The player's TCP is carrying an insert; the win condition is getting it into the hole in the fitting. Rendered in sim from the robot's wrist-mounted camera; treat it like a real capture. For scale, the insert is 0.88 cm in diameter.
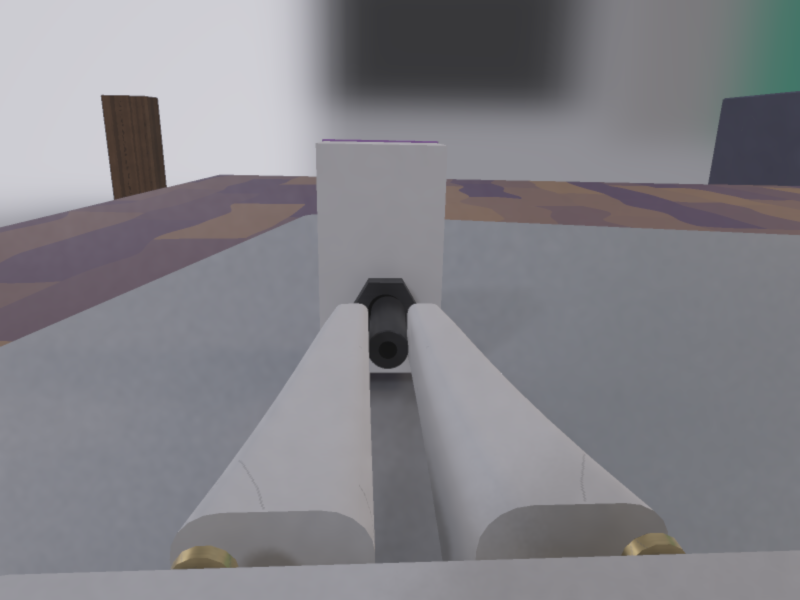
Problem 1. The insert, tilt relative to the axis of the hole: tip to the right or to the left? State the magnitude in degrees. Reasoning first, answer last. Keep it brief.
Tip at (387, 312)
20 mm back along its center line: (387, 336)
If it were straight, that would be at (390, 340)
The difference has a component of 2.1 px to the left
At about 4.41 px/mm, that's 2.1 / 4.41 = 0.5 mm
Its tail end leans asin(0.5 / 20) = 1° that way, so its tip points to the right
So: 1° right

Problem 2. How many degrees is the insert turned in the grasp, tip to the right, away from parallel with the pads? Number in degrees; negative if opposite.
2

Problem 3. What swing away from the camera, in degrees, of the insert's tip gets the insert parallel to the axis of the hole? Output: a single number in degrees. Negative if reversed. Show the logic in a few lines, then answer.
Tip at (387, 312)
20 mm back along its center line: (387, 336)
If it were straight, that would be at (390, 340)
The difference has a component of 3.4 px nearer to the camera
At about 4.13 px/mm, that's 3.4 / 4.13 = 0.8 mm
Its tail end leans asin(0.8 / 20) = 2° that way, so its tip points further from the camera
So: -2

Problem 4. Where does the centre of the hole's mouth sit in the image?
(385, 311)

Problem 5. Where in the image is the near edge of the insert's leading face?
(386, 296)

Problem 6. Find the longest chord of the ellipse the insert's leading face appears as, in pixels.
33

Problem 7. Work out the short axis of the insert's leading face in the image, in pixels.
32

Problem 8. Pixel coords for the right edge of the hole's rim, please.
(402, 309)

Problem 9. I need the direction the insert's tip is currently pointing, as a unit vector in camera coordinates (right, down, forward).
[-0.02, -0.25, 0.97]

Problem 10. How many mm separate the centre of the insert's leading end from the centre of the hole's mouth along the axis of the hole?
0.4 mm

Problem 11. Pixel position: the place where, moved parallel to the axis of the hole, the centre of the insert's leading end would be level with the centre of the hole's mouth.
(387, 312)
